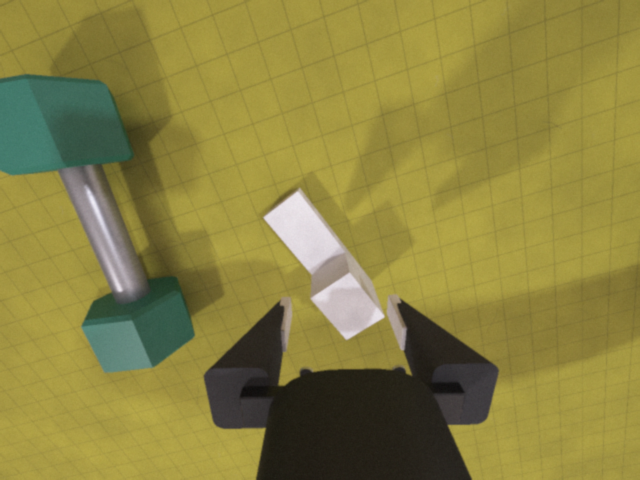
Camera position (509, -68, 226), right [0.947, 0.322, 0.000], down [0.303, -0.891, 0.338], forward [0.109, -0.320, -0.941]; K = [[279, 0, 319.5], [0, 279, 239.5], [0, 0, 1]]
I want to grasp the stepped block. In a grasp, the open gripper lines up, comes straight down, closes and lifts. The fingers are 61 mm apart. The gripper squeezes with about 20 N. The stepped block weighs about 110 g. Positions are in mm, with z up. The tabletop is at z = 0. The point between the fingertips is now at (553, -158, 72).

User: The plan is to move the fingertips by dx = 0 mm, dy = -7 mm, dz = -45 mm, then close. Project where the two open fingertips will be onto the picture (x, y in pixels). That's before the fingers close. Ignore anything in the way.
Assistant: (294, 281) and (371, 280)

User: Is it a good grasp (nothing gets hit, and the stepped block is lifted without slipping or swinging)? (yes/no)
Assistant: yes

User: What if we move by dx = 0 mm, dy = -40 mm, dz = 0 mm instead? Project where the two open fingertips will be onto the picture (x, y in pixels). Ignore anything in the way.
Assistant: (274, 354) and (363, 352)

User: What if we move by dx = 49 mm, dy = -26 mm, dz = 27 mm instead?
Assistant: (353, 391) and (456, 389)

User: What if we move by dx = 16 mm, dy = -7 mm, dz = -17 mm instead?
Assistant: (312, 306) and (398, 304)

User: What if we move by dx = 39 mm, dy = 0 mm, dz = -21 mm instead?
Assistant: (346, 305) and (430, 303)

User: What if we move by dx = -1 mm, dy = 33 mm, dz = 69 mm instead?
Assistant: (296, 338) and (463, 335)

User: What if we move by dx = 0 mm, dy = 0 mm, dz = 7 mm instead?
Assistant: (291, 312) and (390, 310)

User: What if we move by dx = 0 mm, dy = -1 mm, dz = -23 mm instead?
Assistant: (294, 289) and (379, 287)
